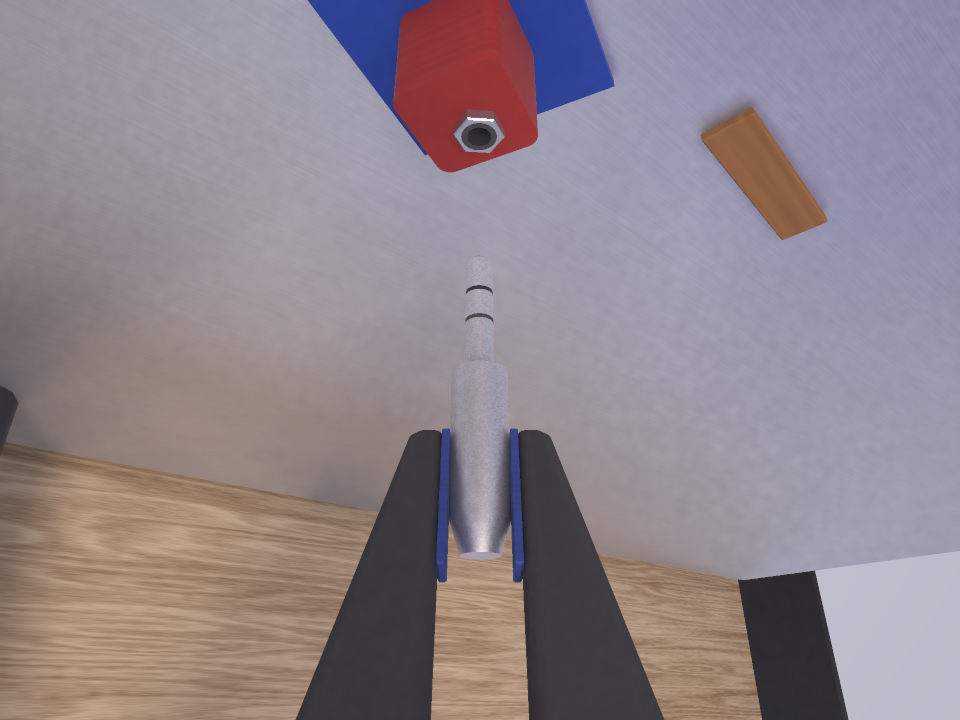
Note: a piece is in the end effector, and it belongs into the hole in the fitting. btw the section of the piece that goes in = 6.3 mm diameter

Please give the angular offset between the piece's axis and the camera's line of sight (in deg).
54
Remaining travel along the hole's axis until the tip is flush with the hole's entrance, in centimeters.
4.07 cm
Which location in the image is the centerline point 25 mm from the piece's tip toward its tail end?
x=479, y=353
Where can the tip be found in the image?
x=479, y=261
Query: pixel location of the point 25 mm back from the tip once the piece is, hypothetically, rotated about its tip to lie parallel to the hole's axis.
x=479, y=353
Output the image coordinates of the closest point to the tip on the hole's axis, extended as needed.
x=479, y=261
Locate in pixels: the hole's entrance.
x=479, y=136
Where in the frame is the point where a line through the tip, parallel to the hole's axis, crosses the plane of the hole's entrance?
x=479, y=136
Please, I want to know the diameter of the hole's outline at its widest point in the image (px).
24
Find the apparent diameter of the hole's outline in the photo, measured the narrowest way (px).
18
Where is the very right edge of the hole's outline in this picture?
x=491, y=136
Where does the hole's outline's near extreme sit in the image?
x=479, y=127
